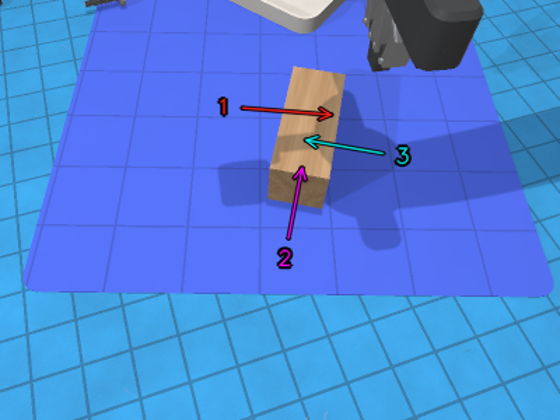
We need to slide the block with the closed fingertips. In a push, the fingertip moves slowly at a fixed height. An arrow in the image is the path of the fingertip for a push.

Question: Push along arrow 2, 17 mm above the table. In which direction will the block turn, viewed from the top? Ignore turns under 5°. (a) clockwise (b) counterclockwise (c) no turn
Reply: c
